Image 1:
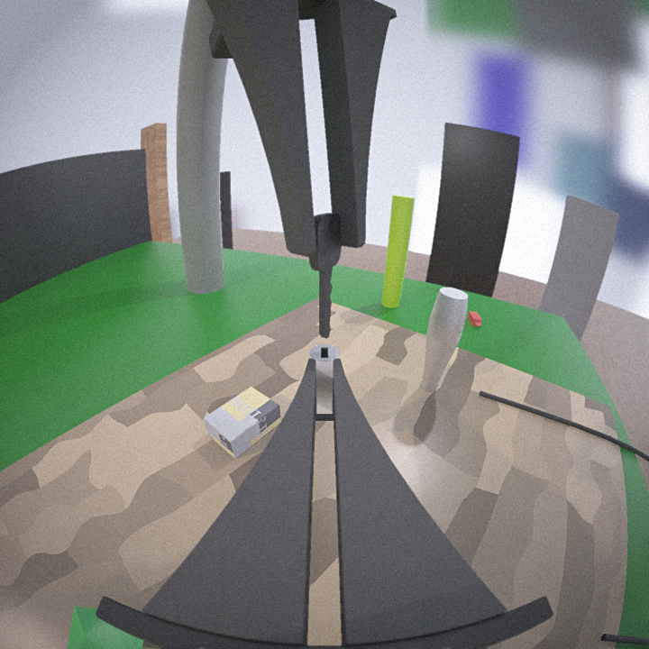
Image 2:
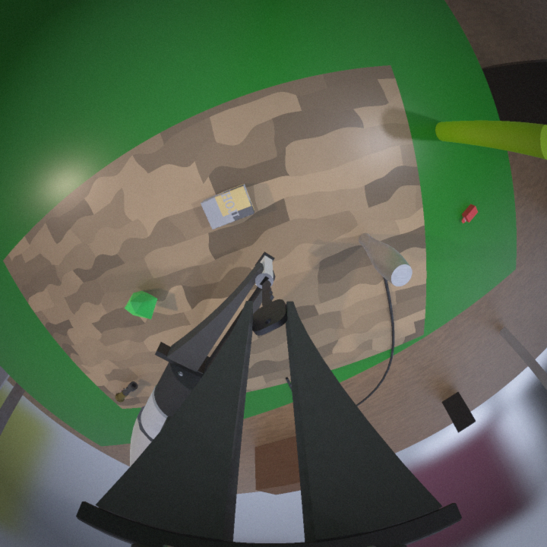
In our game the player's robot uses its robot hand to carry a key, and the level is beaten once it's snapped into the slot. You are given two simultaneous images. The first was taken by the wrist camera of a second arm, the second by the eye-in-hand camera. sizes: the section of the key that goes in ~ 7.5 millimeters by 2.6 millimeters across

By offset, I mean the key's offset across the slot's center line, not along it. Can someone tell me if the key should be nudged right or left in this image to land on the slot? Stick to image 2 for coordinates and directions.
It should be nudged left.
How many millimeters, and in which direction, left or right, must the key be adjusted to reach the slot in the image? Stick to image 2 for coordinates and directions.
2.2 mm, left
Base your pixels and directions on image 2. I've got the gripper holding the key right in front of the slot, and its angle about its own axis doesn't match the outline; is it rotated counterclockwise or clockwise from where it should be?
It's rotated 26° clockwise from where it should be.
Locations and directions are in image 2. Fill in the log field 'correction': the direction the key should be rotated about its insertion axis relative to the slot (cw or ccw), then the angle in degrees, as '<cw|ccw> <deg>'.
ccw 26
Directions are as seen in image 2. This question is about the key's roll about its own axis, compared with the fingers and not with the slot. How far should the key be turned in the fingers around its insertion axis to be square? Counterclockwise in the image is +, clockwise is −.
-30°
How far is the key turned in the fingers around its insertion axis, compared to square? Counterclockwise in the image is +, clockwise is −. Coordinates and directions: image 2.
30°
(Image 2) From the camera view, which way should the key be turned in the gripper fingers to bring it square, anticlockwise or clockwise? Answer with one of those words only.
clockwise
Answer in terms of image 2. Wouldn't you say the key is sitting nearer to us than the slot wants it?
Yes
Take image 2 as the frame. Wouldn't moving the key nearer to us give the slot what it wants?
No
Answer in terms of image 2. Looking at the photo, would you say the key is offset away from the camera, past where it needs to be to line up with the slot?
No
